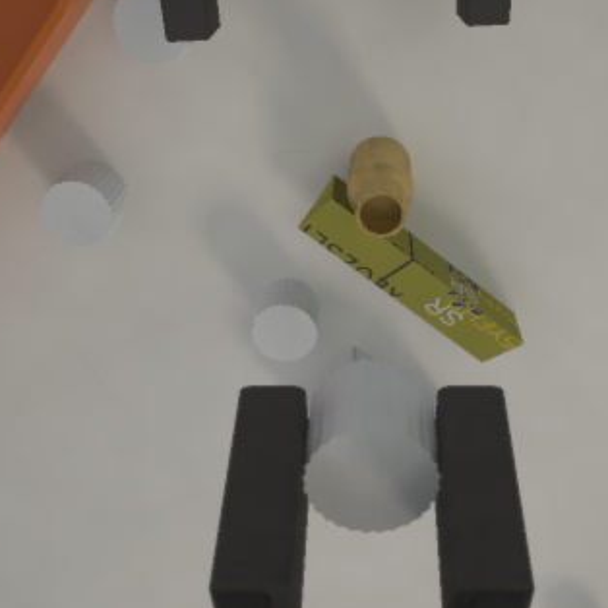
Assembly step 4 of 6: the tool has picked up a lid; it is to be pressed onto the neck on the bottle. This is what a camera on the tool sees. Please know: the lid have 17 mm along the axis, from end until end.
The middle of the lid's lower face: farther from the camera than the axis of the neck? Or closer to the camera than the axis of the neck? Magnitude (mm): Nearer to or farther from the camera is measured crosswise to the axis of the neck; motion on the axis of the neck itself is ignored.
1.9 mm closer

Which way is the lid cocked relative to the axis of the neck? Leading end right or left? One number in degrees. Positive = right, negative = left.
0

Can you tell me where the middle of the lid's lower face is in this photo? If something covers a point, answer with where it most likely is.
[371, 409]

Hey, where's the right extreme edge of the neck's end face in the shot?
[406, 214]

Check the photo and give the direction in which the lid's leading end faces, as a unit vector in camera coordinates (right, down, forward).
[0.00, -0.49, 0.87]

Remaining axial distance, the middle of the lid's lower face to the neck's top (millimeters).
85.6 mm

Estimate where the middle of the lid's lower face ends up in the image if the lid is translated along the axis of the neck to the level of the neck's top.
[372, 208]

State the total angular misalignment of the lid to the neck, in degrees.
2
